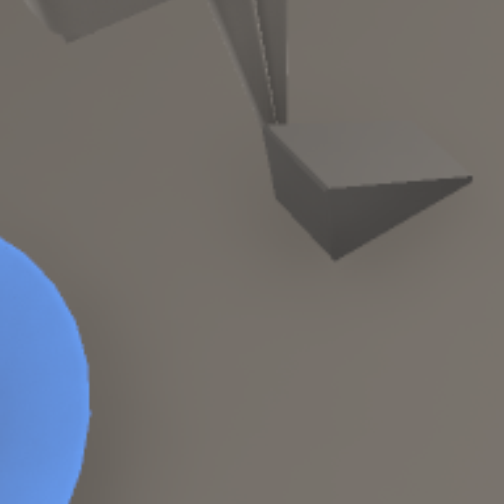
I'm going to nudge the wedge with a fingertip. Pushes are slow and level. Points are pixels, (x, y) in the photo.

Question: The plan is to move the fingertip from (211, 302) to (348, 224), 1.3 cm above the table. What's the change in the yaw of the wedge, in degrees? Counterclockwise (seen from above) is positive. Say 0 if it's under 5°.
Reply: 16
